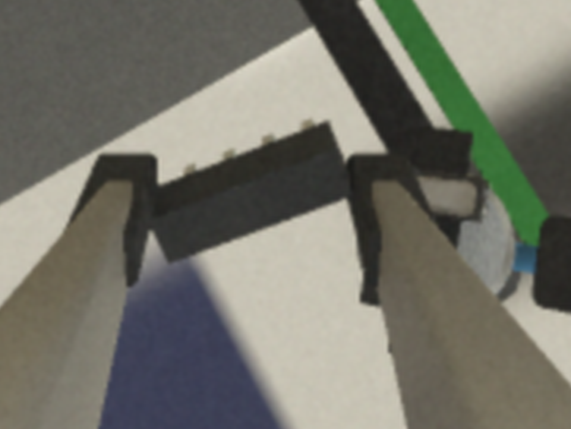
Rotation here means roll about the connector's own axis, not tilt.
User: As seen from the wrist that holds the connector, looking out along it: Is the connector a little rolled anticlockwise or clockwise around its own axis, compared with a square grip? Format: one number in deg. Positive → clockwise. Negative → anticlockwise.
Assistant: -22.6

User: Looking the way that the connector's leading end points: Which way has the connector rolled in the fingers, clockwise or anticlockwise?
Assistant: anticlockwise

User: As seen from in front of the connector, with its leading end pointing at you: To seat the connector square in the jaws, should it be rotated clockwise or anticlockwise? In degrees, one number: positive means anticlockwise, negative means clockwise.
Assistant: 22.6

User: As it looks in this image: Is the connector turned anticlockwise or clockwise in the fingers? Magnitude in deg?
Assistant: 22.6 degrees anticlockwise
